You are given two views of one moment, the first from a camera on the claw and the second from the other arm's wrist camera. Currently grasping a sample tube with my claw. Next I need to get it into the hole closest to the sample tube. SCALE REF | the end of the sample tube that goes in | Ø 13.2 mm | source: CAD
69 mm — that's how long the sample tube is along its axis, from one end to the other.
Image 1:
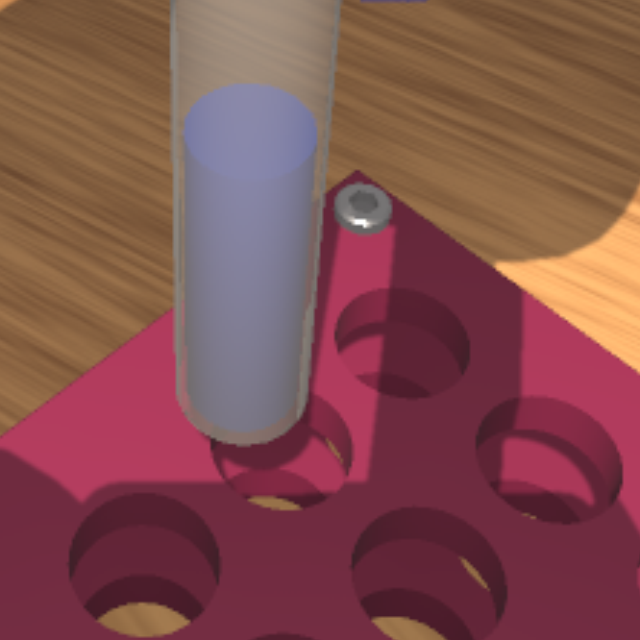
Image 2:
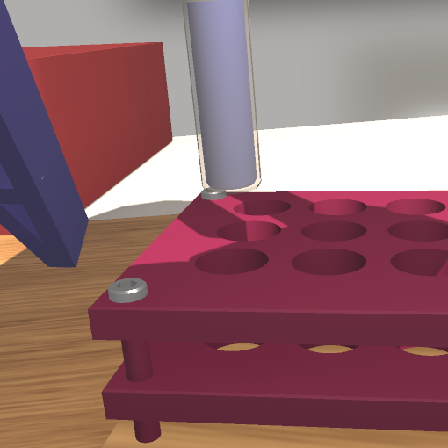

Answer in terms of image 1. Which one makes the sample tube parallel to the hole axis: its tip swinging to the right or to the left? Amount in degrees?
left, 2°

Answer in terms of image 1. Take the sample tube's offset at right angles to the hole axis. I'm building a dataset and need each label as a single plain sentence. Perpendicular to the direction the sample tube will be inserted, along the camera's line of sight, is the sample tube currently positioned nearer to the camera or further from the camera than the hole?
It is positioned nearer to the camera.

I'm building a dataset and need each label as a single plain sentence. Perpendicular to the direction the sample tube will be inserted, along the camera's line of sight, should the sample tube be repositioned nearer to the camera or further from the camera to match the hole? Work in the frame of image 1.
It should be repositioned further from the camera.

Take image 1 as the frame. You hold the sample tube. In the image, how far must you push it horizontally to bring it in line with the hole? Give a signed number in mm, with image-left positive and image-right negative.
-4.6 mm

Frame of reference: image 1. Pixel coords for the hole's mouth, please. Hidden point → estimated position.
[281, 444]

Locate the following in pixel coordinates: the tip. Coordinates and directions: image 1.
[241, 392]

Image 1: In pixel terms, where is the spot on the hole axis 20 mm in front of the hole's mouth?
[294, 329]

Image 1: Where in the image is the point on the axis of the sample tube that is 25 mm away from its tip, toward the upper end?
[246, 231]

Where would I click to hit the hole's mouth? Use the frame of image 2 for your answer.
[248, 230]

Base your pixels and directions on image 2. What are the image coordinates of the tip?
[232, 187]

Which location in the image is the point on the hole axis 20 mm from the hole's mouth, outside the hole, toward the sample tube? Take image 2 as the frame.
[243, 145]

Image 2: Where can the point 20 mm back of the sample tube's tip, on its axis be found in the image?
[223, 94]

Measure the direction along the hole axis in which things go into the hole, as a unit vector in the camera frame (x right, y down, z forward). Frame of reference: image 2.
[0.04, 0.93, 0.36]

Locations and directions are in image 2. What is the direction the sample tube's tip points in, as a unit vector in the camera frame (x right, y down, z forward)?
[0.05, 0.92, 0.38]

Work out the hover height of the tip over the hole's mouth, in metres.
0.0117 m

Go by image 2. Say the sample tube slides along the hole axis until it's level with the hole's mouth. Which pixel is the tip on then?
[235, 237]

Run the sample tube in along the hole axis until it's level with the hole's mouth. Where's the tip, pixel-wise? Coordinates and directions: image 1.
[235, 457]

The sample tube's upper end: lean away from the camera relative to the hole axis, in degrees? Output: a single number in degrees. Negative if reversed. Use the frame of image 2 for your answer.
-1

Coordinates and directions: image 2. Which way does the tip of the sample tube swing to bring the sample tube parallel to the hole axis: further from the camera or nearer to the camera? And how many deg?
nearer, 1°

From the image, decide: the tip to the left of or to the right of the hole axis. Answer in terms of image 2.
left

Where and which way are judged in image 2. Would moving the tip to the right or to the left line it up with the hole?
right
